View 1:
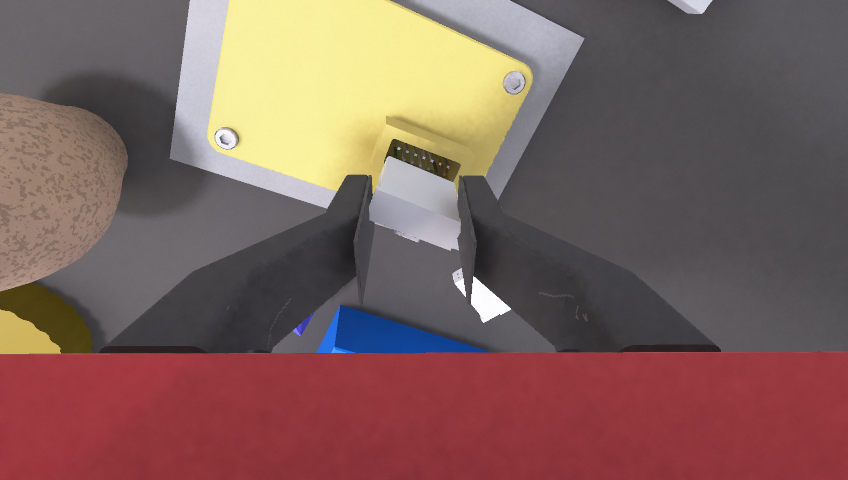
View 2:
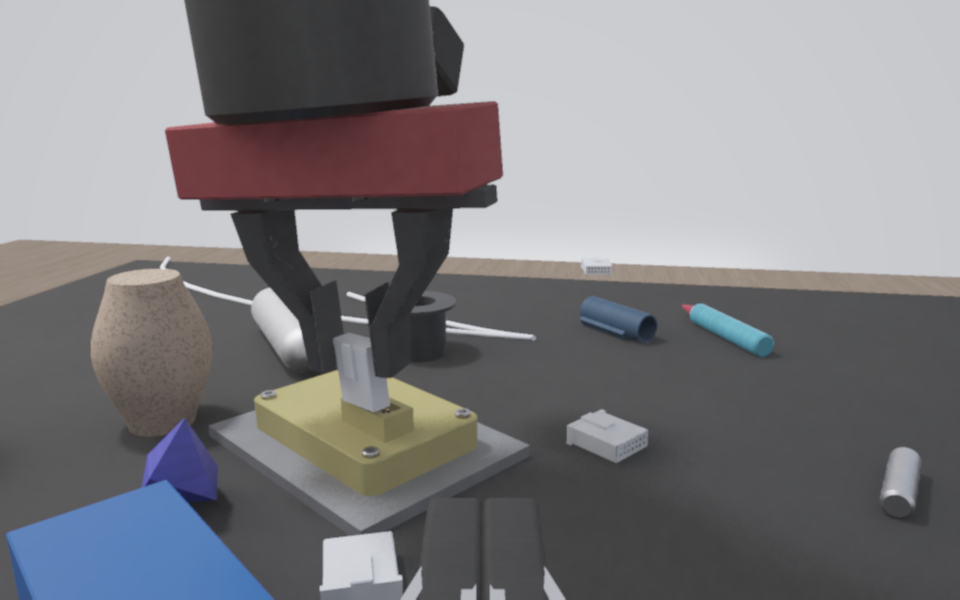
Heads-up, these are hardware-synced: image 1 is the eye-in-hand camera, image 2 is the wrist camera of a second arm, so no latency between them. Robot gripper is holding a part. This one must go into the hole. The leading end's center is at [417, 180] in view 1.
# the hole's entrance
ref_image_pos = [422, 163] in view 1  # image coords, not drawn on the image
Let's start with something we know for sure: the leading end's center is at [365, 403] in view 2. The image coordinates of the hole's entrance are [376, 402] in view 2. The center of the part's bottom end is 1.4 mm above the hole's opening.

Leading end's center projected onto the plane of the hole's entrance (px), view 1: [416, 178]
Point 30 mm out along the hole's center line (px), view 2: [372, 325]
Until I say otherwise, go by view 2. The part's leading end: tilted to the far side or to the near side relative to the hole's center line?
Near side
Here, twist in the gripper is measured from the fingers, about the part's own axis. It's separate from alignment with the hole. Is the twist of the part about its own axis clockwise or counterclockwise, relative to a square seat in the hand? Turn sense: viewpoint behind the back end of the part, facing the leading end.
Clockwise
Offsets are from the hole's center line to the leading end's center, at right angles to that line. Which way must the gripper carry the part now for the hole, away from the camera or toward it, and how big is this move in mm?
Away from the camera, 2.9 mm.
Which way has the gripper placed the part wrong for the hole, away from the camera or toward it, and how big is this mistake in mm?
Toward the camera, 2.9 mm.
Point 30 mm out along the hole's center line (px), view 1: [433, 211]
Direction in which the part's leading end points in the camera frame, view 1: [0.01, -0.51, 0.86]
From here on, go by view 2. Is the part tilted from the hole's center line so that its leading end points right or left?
Right
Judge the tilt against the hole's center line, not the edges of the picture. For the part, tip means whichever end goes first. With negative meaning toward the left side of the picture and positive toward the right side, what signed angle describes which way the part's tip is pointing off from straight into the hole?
+5°
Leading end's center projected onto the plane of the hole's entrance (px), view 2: [366, 406]
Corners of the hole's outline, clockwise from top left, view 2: [351, 397], [367, 391], [402, 407], [385, 414]
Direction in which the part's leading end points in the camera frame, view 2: [0.09, 0.97, 0.23]
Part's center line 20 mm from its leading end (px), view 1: [415, 213]
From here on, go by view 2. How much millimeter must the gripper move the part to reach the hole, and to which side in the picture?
3.7 mm to the right
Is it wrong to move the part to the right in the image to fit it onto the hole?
No
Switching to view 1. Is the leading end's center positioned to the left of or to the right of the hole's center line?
Left
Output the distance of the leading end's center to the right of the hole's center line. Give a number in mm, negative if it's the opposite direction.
-2.4
